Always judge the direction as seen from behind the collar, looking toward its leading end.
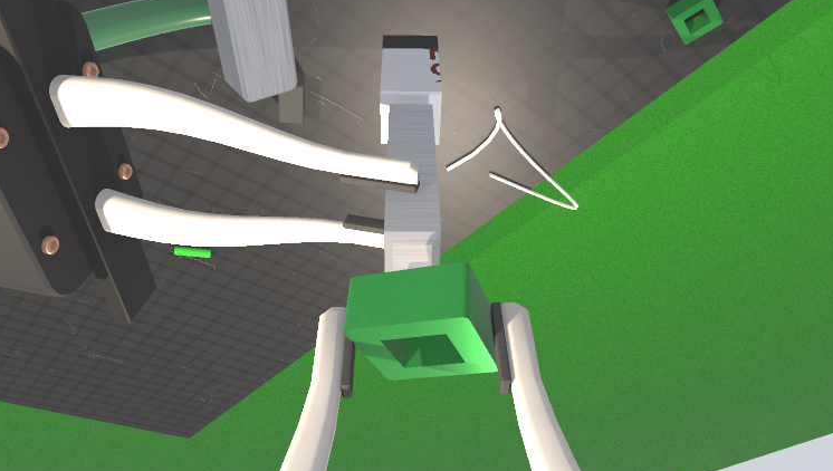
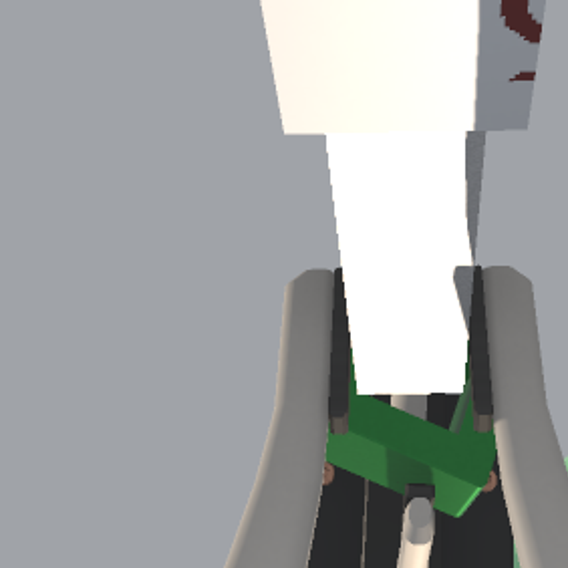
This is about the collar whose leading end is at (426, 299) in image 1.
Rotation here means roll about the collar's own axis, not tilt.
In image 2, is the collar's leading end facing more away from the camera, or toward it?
toward
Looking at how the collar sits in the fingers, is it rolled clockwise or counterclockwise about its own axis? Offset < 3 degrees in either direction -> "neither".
counterclockwise
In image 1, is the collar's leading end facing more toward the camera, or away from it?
away
